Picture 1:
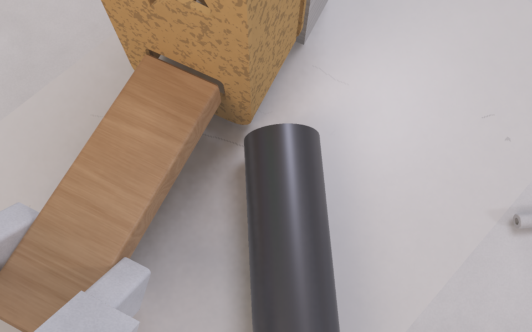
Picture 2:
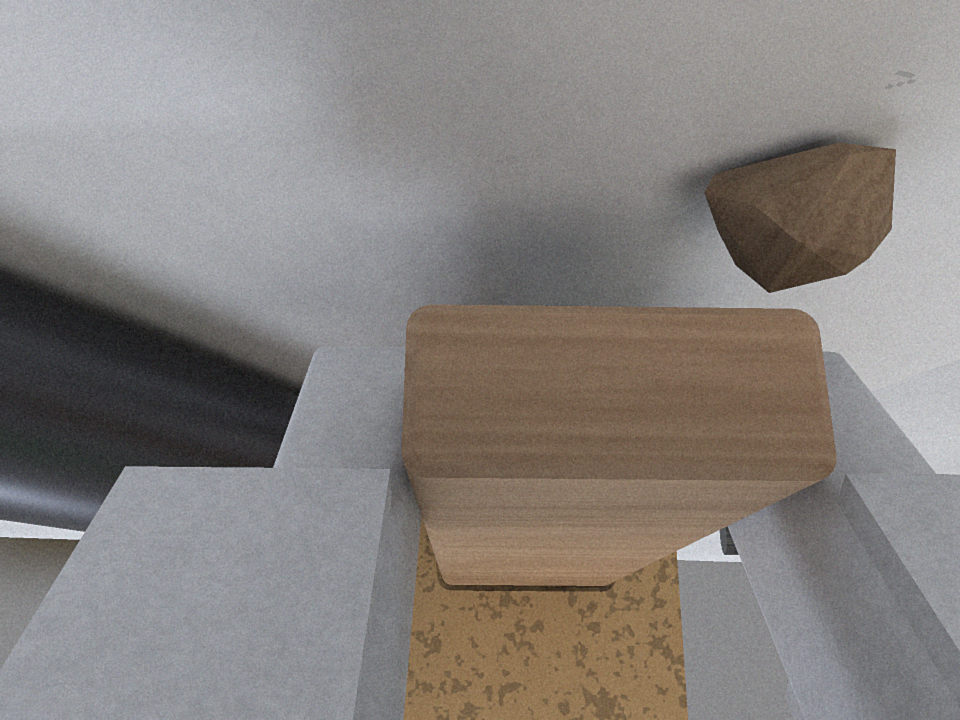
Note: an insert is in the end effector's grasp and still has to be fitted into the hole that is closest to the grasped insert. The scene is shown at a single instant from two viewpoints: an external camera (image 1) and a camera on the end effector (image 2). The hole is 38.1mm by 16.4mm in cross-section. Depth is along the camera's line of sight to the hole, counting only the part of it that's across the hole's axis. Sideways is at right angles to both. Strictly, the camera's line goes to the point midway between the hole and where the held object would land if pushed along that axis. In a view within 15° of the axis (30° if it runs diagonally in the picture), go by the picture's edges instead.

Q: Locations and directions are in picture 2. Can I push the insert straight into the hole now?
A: Yes. It's lined up and straight, so push it straight in.
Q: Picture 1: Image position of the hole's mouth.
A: (186, 75)
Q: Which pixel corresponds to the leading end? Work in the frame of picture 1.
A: (184, 77)
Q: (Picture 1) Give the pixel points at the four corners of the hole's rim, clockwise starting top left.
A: (146, 49), (221, 82), (224, 100), (153, 68)
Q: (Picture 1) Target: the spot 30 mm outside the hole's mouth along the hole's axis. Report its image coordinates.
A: (152, 129)
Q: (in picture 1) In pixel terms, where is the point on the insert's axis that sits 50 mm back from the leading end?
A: (127, 169)
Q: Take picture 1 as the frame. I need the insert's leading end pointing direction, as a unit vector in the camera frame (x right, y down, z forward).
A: [0.44, -0.84, 0.31]
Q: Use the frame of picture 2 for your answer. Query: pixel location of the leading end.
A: (526, 548)
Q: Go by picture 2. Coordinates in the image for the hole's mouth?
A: (526, 548)
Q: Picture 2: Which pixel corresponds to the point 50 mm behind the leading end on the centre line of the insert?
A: (546, 513)
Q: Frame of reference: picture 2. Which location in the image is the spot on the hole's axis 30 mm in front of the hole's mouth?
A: (536, 530)
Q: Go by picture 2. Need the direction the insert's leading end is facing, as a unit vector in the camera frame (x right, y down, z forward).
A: [-0.01, 0.33, 0.94]
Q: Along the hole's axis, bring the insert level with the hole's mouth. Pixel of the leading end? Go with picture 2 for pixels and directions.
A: (526, 549)
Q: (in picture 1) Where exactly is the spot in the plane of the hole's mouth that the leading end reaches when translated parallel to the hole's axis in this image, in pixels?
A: (186, 75)
